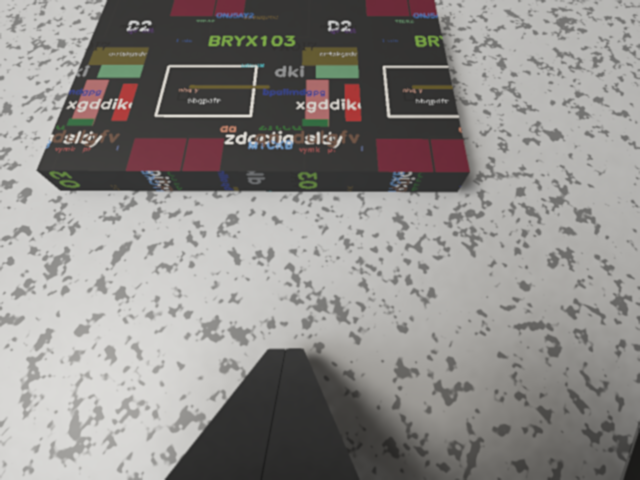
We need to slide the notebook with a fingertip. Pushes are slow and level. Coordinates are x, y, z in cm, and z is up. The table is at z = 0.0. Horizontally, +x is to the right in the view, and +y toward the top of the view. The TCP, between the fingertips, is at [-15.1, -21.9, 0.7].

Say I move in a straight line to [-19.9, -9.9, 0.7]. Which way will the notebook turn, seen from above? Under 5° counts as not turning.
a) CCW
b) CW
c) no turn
b
